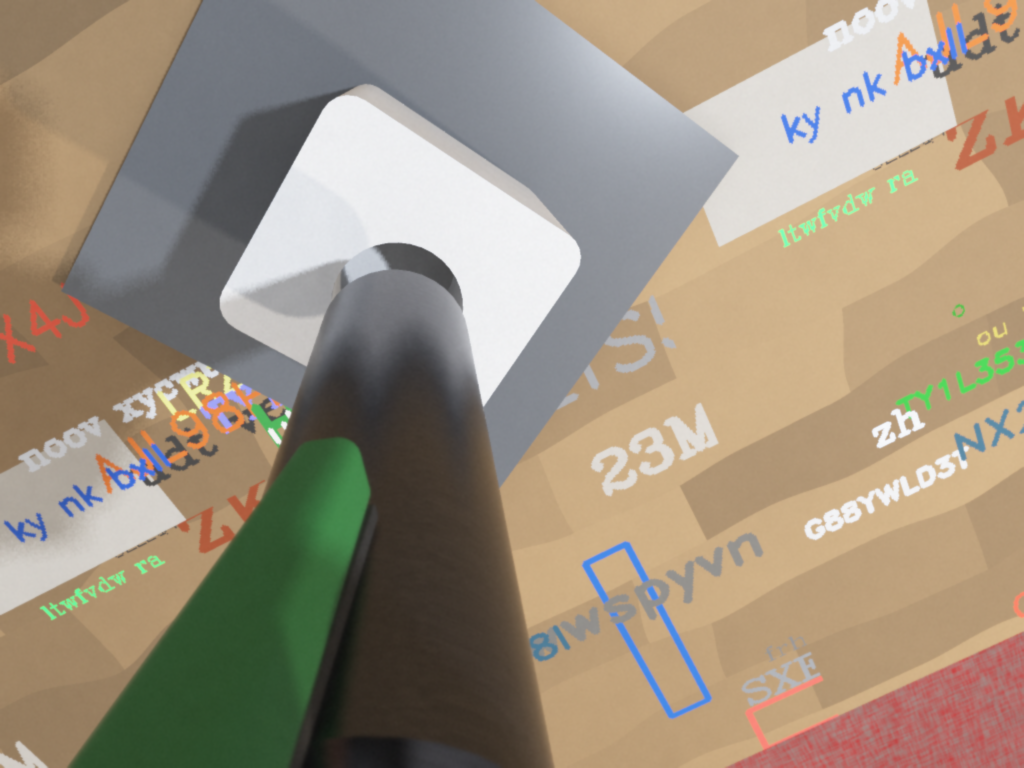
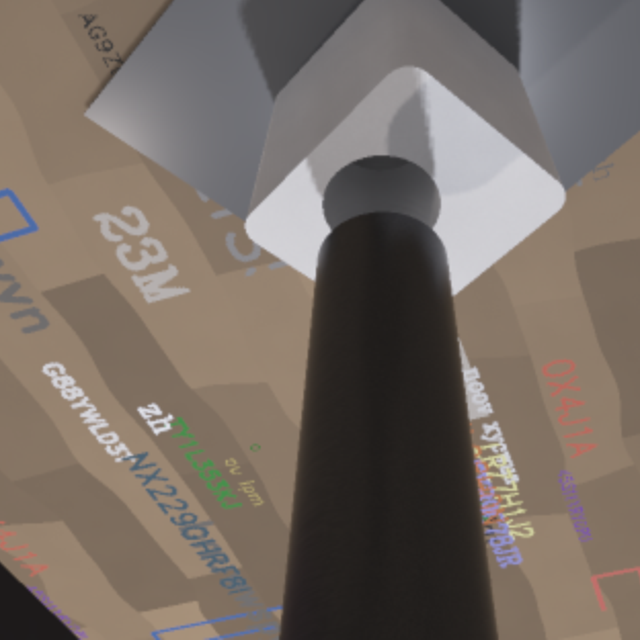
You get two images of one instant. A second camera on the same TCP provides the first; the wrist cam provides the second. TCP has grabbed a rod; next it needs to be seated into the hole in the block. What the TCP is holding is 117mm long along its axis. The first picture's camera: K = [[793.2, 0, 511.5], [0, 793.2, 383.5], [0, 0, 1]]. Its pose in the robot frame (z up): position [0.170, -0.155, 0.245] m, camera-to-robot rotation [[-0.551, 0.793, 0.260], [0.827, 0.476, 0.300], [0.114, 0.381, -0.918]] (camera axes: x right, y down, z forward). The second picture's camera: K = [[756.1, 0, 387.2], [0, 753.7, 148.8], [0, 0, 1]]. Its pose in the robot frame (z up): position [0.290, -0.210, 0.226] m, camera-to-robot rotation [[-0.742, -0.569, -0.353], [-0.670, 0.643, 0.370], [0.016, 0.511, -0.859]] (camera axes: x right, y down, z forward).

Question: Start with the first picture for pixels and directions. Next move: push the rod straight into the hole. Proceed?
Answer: Yes. It's lined up and straight, so guide it straight in.
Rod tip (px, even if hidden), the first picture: (395, 338)
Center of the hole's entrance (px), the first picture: (397, 307)
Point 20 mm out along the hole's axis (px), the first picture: (395, 336)
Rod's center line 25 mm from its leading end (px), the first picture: (392, 386)
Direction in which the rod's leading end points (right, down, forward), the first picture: [-0.11, -0.38, 0.92]
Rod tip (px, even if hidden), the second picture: (382, 259)
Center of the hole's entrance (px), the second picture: (381, 205)
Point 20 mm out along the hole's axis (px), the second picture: (382, 257)
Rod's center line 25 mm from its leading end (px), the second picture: (383, 340)
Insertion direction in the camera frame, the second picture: [-0.02, -0.51, 0.86]
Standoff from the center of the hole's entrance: 20.8 mm
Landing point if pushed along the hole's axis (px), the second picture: (381, 205)
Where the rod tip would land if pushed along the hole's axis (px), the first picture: (397, 307)
